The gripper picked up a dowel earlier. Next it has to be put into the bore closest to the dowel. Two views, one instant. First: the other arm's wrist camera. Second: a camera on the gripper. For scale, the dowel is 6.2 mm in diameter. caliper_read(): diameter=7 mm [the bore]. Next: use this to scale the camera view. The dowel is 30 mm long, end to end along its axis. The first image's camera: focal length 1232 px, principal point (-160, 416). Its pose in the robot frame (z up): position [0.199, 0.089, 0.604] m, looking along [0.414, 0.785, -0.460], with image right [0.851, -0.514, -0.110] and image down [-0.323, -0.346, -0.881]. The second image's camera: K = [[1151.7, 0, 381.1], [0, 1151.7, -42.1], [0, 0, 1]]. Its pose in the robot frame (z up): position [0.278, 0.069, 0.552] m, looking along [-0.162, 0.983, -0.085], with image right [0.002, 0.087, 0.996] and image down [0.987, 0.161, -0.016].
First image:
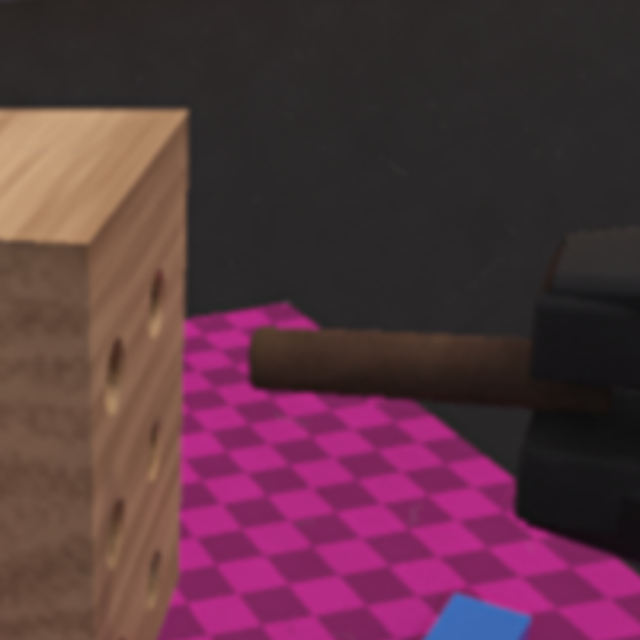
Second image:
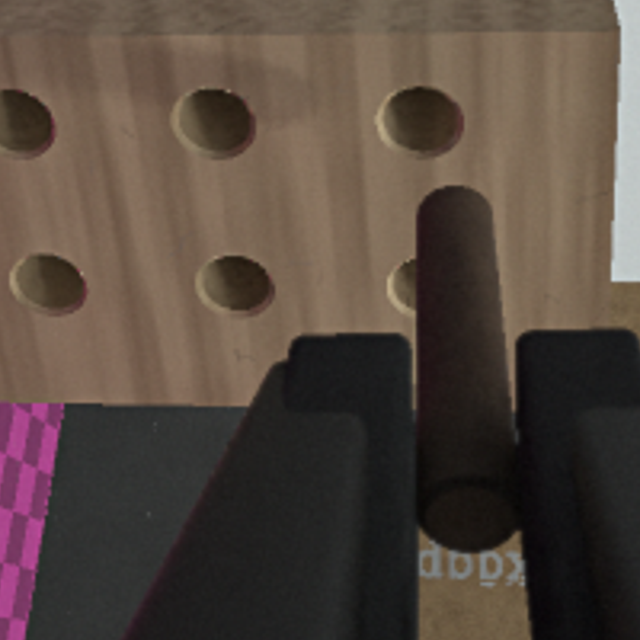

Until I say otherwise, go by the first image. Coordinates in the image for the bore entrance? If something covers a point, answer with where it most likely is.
(115, 376)

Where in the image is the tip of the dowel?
(252, 358)

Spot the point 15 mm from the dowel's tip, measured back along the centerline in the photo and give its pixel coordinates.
(423, 367)

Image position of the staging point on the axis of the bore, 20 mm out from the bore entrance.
(324, 396)

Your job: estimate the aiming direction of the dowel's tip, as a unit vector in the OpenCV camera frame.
[-0.88, -0.08, 0.46]

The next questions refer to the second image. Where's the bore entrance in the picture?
(420, 122)

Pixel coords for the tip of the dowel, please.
(454, 213)

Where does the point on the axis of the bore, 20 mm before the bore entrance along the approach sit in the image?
(409, 266)

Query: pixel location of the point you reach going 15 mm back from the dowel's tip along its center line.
(460, 343)

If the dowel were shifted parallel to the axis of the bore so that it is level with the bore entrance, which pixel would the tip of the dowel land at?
(456, 124)

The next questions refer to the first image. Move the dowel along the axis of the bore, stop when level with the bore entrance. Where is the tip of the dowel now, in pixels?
(115, 346)

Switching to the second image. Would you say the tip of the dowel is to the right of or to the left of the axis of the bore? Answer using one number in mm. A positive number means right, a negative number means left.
3

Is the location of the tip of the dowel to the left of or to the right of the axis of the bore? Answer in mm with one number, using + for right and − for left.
3

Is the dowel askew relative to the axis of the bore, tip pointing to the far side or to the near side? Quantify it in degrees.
2 deg to the far side

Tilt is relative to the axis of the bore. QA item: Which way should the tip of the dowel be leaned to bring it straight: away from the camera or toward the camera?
The tip should be leaned 2° toward the camera.

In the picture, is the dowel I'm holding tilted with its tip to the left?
Yes

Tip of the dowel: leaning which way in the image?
Left

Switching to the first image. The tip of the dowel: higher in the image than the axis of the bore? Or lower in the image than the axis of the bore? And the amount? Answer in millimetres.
3 mm higher

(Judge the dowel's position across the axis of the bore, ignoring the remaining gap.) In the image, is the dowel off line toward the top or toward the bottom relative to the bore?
Toward the top
